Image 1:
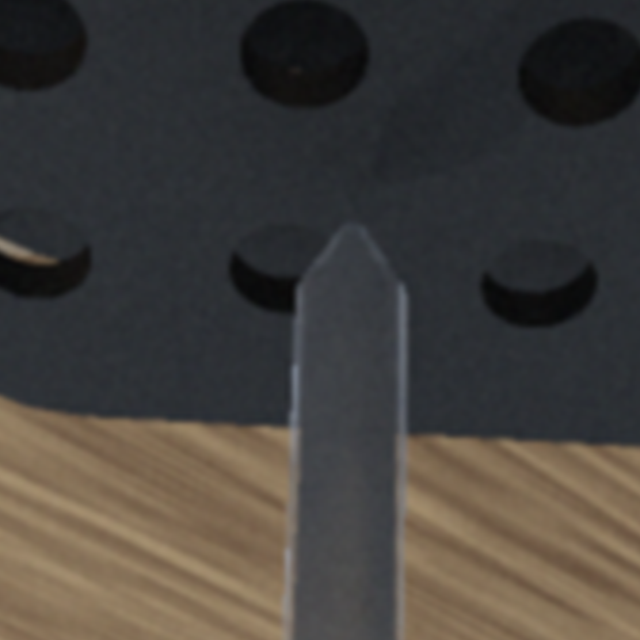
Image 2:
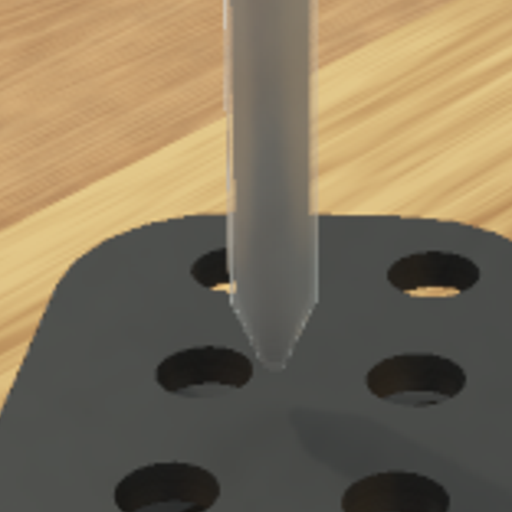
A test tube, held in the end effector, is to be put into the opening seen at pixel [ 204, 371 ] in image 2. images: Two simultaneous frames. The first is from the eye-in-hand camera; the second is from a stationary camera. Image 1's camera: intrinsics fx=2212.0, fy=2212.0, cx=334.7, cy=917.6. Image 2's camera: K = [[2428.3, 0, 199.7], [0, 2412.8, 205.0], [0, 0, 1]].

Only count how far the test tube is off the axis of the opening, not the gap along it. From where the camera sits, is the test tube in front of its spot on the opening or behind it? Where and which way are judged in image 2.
in front

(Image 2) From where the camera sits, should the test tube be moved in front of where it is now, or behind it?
behind

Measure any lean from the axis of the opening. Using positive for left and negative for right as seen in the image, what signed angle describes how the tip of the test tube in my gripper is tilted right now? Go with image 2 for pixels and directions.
2°

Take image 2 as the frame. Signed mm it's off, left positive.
-7 mm
